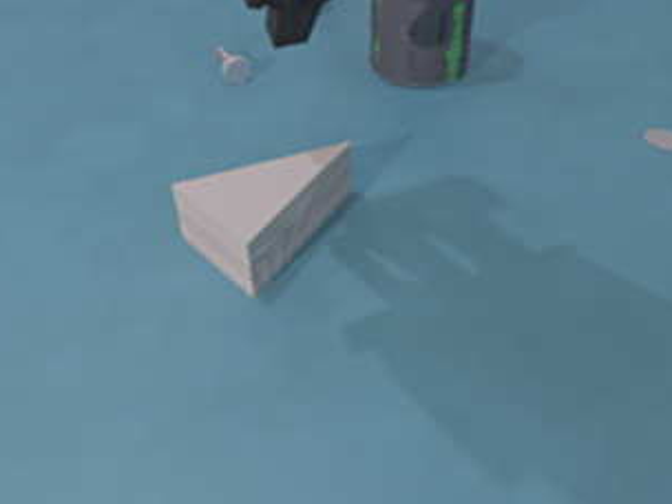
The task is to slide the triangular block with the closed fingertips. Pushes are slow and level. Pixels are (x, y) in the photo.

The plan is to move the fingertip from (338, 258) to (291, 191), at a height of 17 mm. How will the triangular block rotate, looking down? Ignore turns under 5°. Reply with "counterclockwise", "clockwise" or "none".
counterclockwise
